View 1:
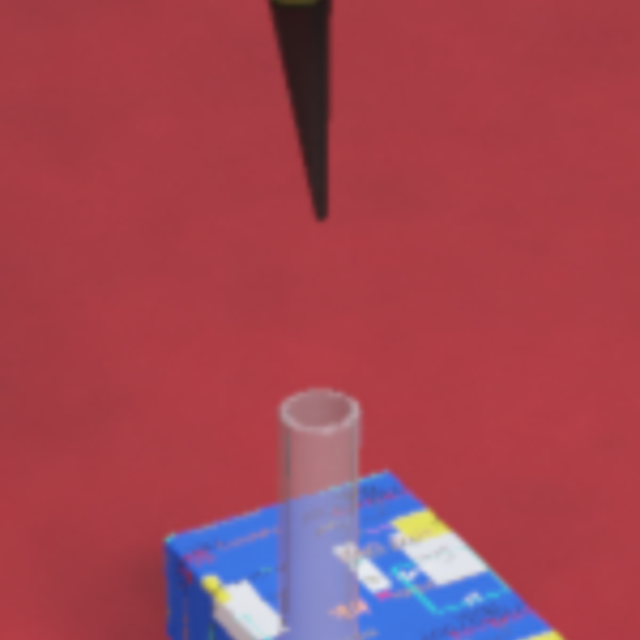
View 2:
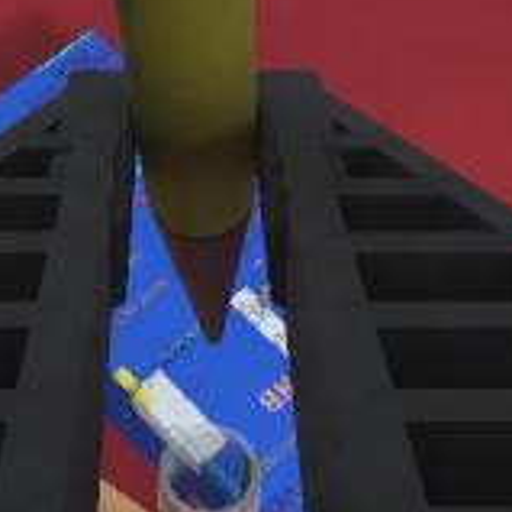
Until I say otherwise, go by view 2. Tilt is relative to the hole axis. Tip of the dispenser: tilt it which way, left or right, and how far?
2° to the left

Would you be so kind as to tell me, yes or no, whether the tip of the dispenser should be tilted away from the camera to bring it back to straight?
No

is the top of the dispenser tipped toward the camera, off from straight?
yes

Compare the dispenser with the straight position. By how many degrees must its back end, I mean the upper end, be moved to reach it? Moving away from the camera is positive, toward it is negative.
+10°

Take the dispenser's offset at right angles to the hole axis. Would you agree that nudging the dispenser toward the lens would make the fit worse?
No

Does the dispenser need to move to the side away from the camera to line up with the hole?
No
